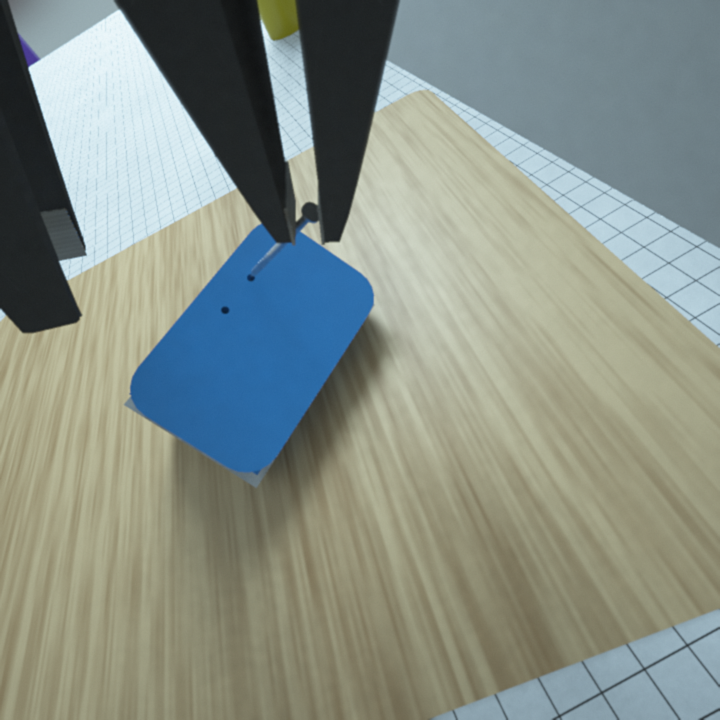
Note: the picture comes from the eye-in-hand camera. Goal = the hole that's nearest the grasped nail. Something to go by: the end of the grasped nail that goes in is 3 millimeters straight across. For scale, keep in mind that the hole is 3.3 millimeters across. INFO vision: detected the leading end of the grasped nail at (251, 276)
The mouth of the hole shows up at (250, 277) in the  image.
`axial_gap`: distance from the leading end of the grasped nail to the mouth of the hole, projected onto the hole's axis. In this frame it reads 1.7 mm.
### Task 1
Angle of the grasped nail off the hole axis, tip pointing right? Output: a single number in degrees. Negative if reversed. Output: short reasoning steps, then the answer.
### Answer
Tip at (251, 276)
50 mm back along its center line: (301, 222)
If it were straight, that would be at (254, 208)
The difference has a component of 48.8 px right
At about 3.26 px/mm, that's 48.8 / 3.26 = 15.0 mm
Its back end leans asin(15.0 / 50) = 17° that way, so its tip points left
Answer: -17
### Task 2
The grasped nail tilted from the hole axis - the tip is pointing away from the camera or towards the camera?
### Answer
Away
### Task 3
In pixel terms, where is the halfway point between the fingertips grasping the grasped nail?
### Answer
(308, 223)
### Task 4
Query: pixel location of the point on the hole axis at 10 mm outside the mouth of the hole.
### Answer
(251, 267)
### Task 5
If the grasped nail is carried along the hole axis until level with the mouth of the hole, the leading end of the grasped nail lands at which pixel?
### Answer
(250, 277)
